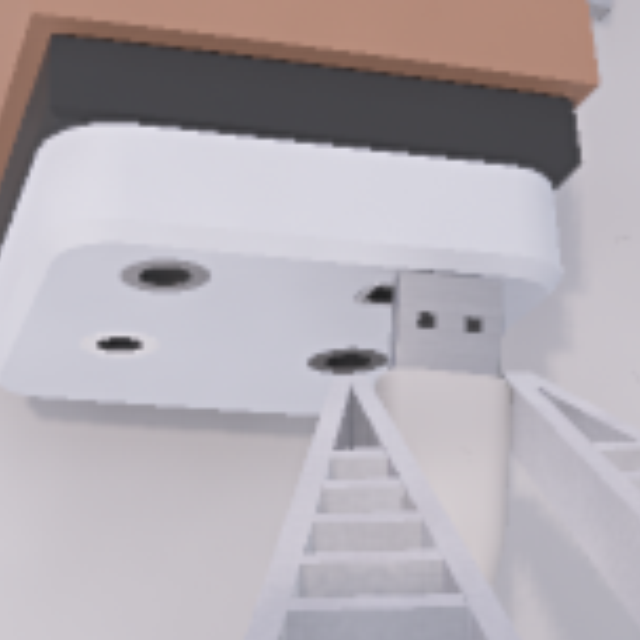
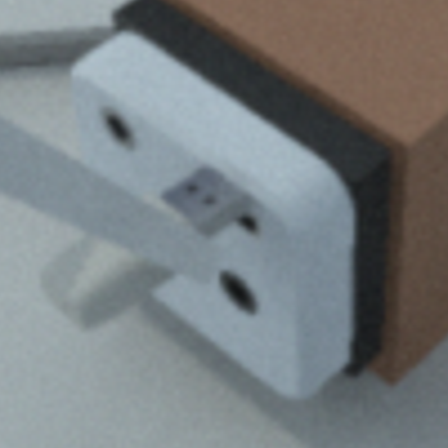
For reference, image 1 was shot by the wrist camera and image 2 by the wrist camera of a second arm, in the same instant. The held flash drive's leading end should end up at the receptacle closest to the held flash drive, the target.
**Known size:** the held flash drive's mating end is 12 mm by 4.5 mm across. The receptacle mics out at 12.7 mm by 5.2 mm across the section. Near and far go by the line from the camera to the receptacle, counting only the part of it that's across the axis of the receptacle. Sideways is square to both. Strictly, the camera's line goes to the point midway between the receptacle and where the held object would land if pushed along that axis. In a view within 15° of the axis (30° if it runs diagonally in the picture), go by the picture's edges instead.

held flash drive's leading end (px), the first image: [448, 280]
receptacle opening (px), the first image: [418, 297]
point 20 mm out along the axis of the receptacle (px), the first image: [428, 463]
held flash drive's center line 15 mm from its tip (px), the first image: [441, 409]
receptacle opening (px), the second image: [232, 210]
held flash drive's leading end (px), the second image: [229, 186]
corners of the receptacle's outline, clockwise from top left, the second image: [207, 183], [257, 219], [258, 238], [208, 202]
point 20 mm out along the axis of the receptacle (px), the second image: [151, 275]
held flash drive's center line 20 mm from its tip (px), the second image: [138, 249]
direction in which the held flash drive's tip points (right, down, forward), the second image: [0.74, -0.53, 0.42]
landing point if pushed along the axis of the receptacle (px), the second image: [232, 183]
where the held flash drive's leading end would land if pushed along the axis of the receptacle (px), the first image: [448, 273]

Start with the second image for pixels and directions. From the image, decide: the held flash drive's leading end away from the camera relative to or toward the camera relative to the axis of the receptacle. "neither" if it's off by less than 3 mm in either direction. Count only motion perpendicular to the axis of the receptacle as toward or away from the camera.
toward

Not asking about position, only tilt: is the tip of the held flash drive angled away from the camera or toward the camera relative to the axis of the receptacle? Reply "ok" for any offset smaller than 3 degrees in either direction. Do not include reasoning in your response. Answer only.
toward

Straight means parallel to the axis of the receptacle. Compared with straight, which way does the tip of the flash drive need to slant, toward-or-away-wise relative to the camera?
Away from the camera

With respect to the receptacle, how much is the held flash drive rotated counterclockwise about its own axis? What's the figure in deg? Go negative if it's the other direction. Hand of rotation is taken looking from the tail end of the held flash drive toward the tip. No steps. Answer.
+13

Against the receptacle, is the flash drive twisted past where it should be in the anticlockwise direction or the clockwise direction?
anticlockwise

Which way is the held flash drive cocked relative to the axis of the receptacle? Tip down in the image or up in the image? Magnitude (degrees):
3 degrees down

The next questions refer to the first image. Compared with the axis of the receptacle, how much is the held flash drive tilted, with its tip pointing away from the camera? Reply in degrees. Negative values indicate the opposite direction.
-1
